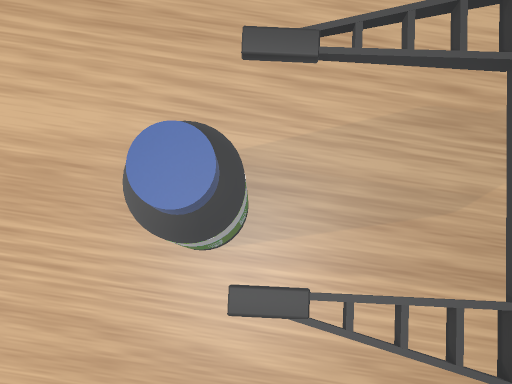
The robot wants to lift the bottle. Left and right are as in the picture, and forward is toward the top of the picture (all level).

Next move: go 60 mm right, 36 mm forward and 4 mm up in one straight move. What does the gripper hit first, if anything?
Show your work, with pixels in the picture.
Path of the gripper's tip: [235, 168] to [423, 55]
Height above the table: 113 mm to 117 mm
Nothing is in the way.
Answer: Nothing
